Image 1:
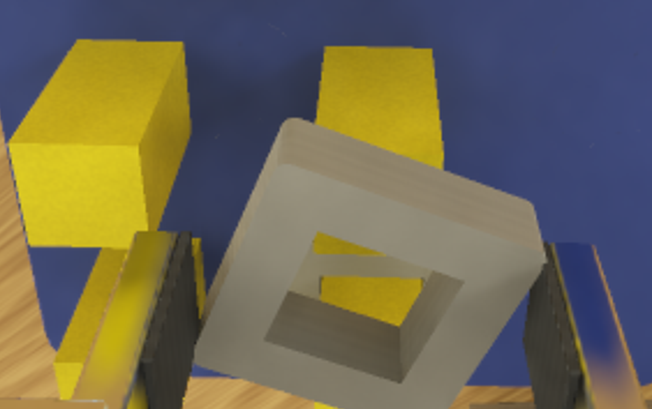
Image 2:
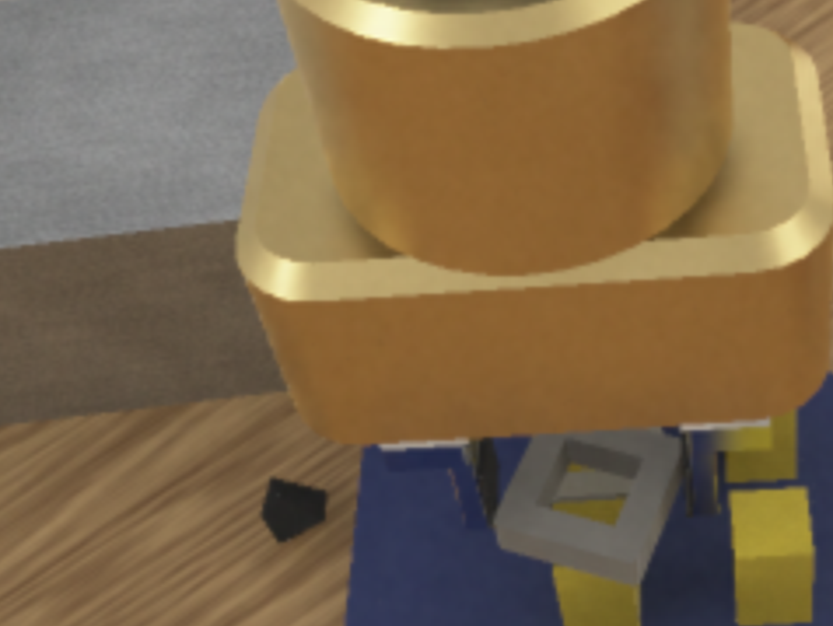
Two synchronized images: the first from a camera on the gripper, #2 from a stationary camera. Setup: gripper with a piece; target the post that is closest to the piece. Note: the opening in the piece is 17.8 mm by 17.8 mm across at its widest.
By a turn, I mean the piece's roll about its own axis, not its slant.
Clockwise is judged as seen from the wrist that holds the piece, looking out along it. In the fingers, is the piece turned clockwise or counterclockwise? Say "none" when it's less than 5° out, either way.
clockwise
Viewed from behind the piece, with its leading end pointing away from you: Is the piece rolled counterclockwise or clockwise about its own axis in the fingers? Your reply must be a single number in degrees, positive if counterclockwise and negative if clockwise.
-21
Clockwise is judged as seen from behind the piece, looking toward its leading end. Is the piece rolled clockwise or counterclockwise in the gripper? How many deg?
clockwise, 21°
